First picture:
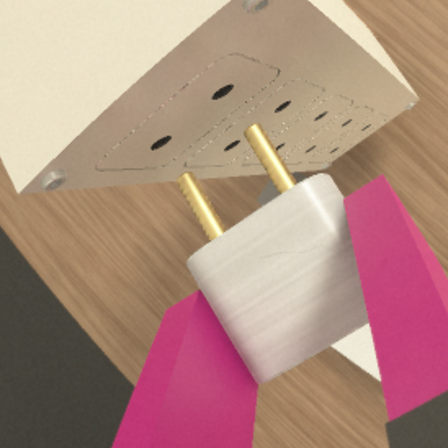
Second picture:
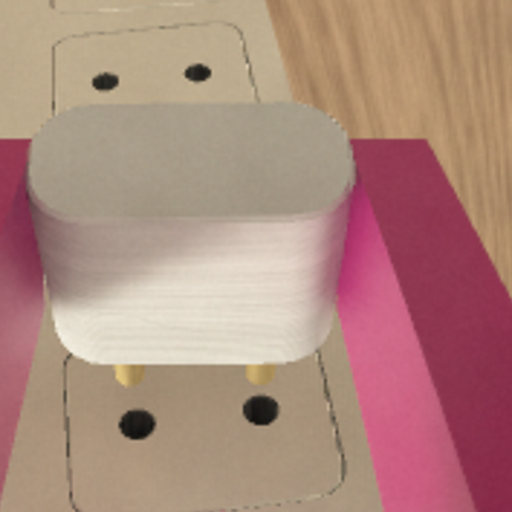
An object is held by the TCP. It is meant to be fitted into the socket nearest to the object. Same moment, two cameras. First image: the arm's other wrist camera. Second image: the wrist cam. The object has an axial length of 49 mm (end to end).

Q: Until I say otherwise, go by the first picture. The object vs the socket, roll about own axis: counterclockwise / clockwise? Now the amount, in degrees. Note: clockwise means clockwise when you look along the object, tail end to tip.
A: Clockwise, 7 deg
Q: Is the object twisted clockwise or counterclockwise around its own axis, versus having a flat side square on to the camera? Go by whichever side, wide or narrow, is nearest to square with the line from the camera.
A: Counterclockwise
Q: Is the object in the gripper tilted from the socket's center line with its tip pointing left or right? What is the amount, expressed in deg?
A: Right, 1 deg
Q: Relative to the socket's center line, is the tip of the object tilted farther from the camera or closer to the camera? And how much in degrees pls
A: Farther, 3 deg
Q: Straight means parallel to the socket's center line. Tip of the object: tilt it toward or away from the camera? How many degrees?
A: Toward, 3°
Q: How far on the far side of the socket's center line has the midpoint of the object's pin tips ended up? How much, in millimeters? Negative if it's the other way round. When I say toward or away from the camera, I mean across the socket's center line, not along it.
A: 2
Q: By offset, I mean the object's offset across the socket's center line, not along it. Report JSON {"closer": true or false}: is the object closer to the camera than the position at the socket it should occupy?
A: {"closer": false}
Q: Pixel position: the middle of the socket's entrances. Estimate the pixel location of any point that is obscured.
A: (191, 118)
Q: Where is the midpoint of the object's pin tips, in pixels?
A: (216, 151)
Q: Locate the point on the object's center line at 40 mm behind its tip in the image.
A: (310, 307)
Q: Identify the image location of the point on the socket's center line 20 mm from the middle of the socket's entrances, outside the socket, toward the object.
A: (237, 192)
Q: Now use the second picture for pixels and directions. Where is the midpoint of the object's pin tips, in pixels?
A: (195, 374)
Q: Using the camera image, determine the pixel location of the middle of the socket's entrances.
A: (199, 417)
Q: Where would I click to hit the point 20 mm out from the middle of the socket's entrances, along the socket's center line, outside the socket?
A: (196, 344)
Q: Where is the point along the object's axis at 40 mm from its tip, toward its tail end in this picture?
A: (190, 205)
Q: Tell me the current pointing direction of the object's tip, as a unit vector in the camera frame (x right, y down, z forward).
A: [0.02, 0.72, 0.69]
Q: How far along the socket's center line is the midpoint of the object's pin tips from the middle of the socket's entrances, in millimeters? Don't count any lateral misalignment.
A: 9 mm
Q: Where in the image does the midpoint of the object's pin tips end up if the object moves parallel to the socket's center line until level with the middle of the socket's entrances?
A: (196, 407)
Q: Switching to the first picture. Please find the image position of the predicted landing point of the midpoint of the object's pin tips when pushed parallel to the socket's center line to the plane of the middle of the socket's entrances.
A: (195, 118)
